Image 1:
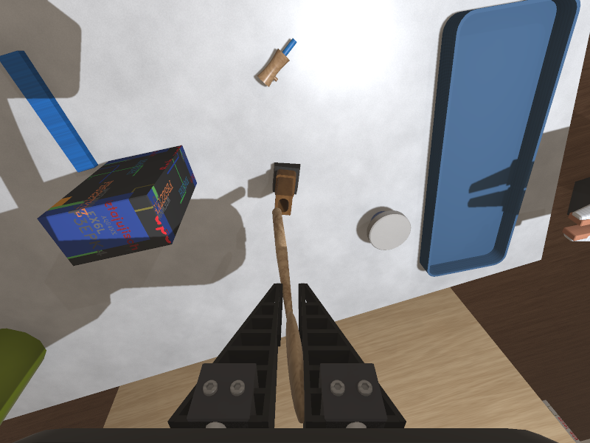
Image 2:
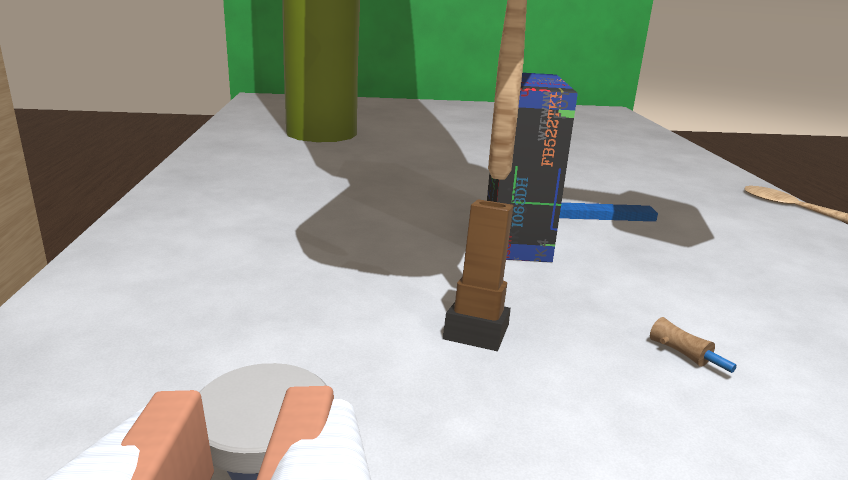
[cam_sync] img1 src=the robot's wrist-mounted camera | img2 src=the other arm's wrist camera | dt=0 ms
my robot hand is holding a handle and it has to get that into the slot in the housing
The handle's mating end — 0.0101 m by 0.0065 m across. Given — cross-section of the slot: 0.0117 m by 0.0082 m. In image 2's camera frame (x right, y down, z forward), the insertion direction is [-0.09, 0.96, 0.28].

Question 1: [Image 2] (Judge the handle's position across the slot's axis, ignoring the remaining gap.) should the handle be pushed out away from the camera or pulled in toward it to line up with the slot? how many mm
pulled in toward the camera, 4 mm
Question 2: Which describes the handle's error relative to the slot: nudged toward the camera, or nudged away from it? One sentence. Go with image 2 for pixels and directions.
It's nudged away from the camera.
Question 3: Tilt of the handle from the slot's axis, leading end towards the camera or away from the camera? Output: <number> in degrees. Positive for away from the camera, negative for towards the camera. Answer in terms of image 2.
7
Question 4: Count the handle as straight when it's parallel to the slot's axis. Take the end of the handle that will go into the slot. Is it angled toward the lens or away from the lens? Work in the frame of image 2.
Away from the lens
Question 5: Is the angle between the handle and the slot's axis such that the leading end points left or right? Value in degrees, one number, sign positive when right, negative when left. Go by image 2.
1
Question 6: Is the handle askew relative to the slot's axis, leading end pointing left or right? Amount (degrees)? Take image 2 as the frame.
1° right
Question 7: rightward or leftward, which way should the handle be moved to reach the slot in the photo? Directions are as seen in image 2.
leftward
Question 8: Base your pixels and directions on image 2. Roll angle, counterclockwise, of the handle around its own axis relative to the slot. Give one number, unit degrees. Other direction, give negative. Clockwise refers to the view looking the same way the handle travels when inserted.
6
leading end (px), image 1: x=276, y=211
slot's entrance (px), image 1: x=283, y=205
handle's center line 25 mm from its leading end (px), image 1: x=278, y=229
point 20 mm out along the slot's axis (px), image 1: x=281, y=218
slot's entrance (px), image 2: x=492, y=204
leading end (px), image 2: x=498, y=177
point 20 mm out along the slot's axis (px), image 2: x=498, y=158
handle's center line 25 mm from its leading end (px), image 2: x=504, y=120
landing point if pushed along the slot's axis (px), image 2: x=495, y=202
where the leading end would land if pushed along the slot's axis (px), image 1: x=277, y=204
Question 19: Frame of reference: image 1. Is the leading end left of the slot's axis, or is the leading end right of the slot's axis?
left
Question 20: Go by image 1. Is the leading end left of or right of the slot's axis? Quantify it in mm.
4 mm left
